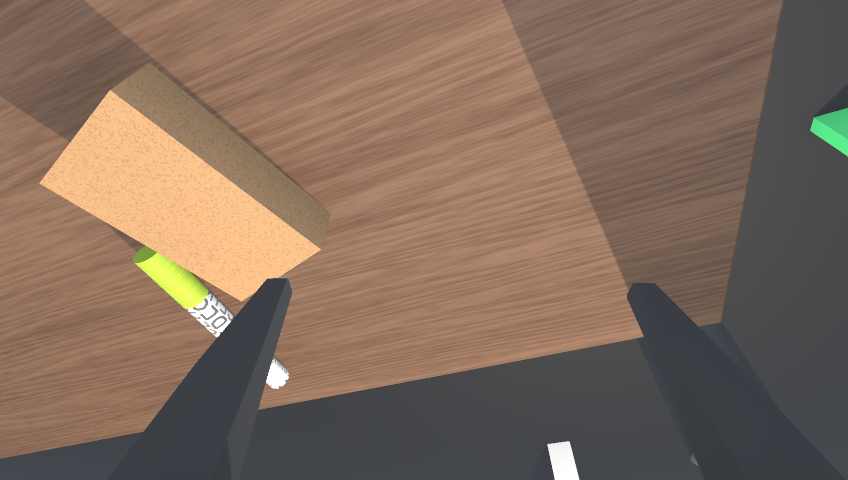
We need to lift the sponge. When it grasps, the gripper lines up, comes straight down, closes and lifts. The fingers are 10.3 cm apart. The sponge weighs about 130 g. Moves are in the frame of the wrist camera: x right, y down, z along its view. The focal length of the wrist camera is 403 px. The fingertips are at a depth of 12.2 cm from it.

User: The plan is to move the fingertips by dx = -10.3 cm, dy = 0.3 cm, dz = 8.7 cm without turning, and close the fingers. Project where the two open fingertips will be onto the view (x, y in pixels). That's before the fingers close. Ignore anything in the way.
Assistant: [148, 271] and [347, 274]

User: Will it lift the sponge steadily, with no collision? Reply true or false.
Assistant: false

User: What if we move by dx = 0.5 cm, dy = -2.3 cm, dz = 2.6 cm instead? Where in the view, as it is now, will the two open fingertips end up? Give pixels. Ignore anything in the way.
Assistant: [328, 214] and [607, 217]

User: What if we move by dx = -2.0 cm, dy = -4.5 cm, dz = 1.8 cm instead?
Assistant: [250, 148] and [546, 152]

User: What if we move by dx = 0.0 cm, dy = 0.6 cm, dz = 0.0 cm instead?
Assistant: [290, 304] and [630, 308]

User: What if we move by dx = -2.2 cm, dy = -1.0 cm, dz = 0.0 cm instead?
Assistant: [218, 251] and [558, 255]

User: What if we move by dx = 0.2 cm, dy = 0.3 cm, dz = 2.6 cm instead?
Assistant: [319, 285] and [599, 288]

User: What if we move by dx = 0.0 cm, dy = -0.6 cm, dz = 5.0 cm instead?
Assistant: [328, 257] and [570, 260]

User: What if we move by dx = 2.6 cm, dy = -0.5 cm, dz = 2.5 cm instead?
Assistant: [384, 261] and [665, 265]
